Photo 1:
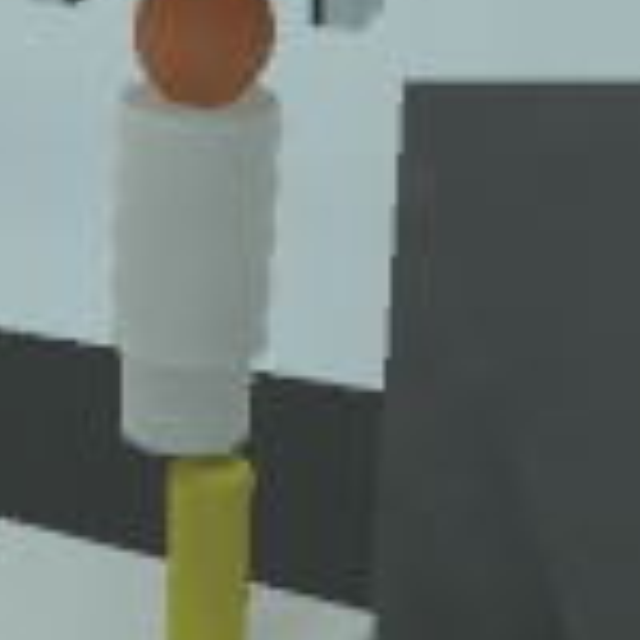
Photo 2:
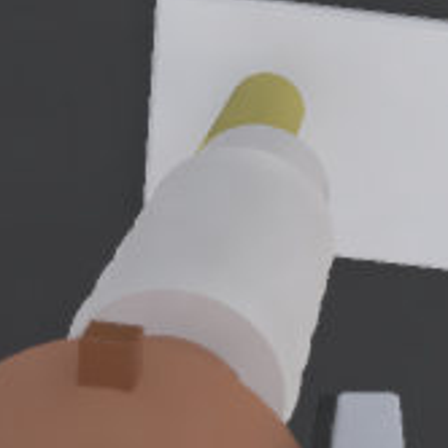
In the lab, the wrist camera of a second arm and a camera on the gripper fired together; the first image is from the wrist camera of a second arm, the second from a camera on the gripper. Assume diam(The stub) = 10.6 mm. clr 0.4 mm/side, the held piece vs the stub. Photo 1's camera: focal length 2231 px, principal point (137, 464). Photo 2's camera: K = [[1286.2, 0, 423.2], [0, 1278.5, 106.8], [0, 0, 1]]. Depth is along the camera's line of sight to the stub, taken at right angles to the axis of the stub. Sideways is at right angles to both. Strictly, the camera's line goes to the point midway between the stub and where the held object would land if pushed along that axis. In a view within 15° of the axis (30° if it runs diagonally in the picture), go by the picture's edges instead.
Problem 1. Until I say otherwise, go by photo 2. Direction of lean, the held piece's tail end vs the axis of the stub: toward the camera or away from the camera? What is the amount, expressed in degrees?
Away, 2.7°
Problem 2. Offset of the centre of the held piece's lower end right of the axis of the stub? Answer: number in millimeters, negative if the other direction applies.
3.4
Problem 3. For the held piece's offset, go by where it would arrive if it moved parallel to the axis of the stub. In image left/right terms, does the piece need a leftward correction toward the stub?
Yes
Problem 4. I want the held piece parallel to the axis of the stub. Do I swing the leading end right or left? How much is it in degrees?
Left, 0.2°
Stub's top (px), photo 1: (210, 457)
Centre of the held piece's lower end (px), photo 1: (184, 429)
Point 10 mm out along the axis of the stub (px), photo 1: (211, 386)
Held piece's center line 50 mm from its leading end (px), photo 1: (203, 45)
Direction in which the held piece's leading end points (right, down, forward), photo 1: [-0.04, 0.90, 0.43]
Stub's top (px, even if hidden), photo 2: (232, 178)
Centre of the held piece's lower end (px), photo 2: (259, 189)
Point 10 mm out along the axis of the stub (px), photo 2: (218, 209)
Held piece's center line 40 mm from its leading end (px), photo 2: (183, 366)
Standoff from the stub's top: 3.3 mm
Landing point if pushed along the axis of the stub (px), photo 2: (263, 180)
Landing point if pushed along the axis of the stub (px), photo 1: (183, 452)
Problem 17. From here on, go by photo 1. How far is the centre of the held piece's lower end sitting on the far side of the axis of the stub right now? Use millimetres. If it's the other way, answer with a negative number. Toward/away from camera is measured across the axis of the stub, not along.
1.3
